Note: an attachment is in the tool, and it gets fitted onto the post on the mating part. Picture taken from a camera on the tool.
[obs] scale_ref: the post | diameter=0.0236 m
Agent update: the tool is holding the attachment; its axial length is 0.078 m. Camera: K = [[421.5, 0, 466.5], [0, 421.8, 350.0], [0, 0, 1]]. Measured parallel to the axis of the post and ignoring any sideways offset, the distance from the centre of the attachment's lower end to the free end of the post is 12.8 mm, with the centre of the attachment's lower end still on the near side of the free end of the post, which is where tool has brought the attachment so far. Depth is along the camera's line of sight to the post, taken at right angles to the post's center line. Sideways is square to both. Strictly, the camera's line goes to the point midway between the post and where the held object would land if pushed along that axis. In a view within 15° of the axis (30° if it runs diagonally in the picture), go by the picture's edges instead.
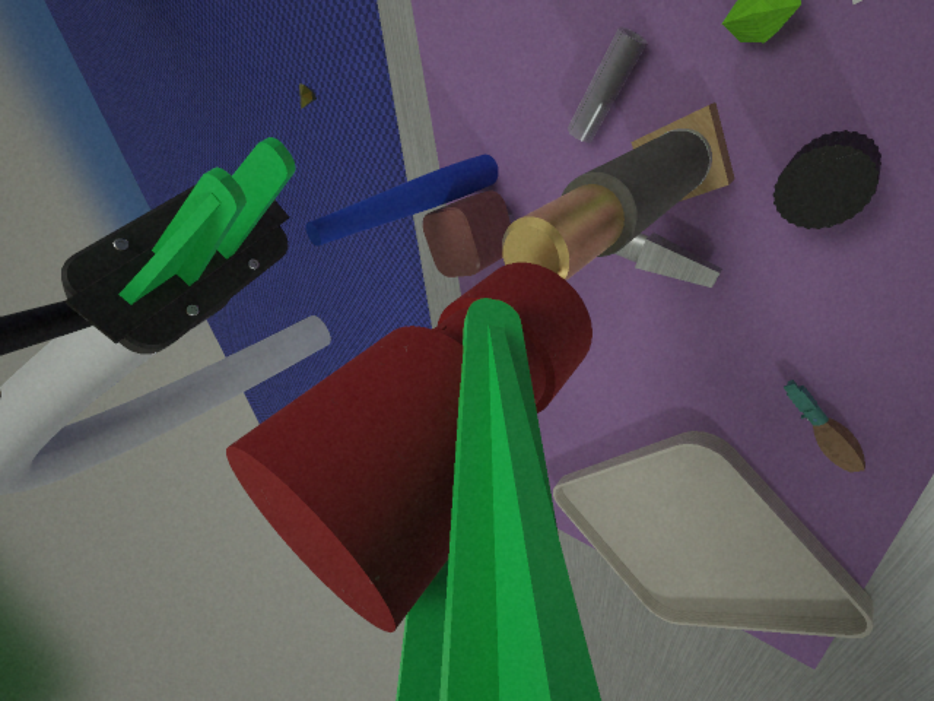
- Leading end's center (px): [533, 320]
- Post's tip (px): [530, 258]
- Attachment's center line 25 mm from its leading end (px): [483, 368]
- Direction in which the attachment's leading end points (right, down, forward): [0.59, -0.52, 0.62]
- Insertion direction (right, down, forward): [0.63, -0.48, 0.61]
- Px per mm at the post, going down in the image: 3.4
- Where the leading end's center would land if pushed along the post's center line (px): [555, 301]

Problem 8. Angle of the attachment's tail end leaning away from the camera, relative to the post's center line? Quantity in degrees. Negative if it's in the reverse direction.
-1

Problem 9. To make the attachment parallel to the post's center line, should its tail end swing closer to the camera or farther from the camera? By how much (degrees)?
1° farther

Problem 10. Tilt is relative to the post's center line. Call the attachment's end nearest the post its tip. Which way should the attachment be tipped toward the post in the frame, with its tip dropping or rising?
dropping

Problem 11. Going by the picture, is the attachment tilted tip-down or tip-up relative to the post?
tip-up
